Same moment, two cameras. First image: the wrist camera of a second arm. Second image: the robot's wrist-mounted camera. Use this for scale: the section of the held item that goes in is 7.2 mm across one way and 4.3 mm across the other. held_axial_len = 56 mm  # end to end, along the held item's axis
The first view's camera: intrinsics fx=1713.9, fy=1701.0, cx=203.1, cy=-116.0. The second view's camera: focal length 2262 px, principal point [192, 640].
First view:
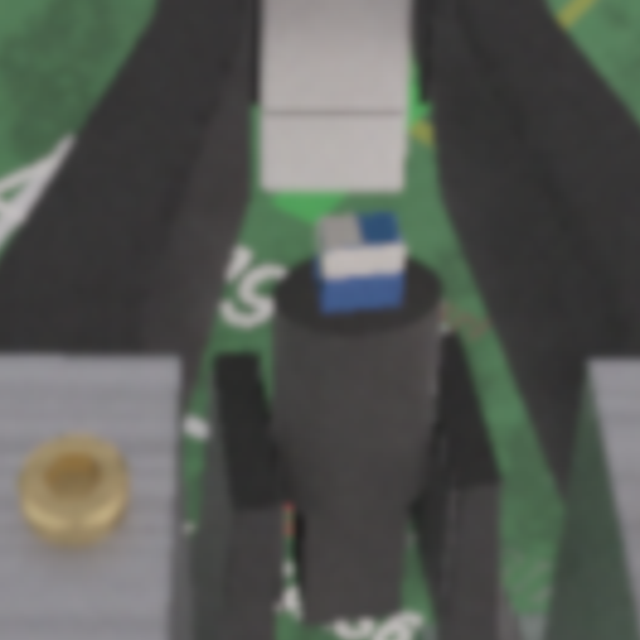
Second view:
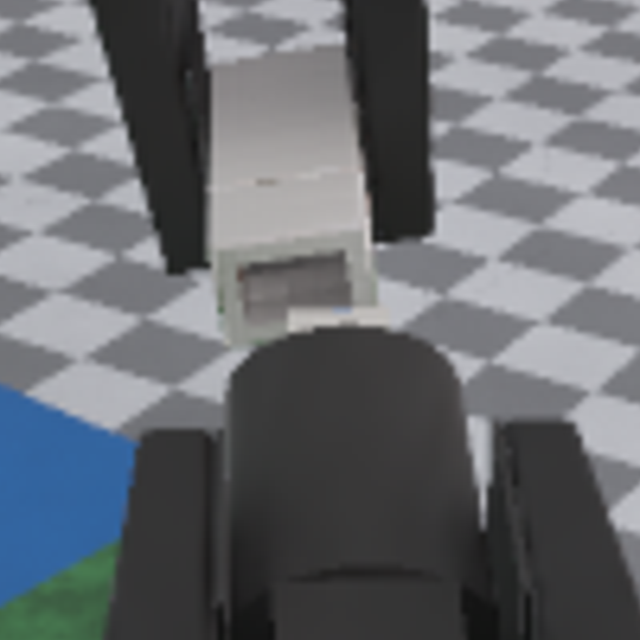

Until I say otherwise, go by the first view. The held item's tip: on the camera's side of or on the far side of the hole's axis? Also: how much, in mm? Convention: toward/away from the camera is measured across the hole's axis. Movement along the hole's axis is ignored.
camera's side, 0.5 mm

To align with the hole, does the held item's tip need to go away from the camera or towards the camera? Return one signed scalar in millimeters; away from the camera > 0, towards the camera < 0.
0.5

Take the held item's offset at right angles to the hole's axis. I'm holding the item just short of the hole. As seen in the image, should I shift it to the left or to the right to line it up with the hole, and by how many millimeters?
To the left, 3.0 mm

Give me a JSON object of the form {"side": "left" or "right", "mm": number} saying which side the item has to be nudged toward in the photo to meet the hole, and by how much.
{"side": "left", "mm": 3.0}

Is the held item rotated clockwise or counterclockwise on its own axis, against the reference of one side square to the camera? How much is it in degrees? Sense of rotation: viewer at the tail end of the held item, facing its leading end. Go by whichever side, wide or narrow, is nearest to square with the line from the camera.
clockwise, 12.1°

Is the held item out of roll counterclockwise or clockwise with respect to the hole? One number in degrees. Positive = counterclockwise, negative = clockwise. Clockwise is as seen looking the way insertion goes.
-7.5
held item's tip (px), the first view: [360, 230]
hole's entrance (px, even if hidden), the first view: [329, 156]
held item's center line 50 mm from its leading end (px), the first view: [346, 555]
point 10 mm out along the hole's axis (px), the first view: [327, 235]
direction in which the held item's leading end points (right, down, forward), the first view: [-0.02, -0.82, -0.57]
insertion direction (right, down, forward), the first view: [-0.02, -0.82, -0.57]
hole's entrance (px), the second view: [295, 288]
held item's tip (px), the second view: [337, 333]
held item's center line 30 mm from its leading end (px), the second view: [358, 578]
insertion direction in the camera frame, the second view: [0.01, -0.61, 0.79]
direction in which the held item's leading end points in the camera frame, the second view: [0.01, -0.61, 0.79]
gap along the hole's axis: 8.7 mm
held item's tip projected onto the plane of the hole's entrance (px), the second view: [332, 275]
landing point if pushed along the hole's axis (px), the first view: [363, 161]

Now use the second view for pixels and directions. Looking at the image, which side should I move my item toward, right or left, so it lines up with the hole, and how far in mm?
Left, 2.9 mm

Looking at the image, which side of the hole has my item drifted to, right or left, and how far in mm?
Right, 2.9 mm

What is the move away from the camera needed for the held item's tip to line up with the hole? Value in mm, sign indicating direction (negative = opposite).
0.9
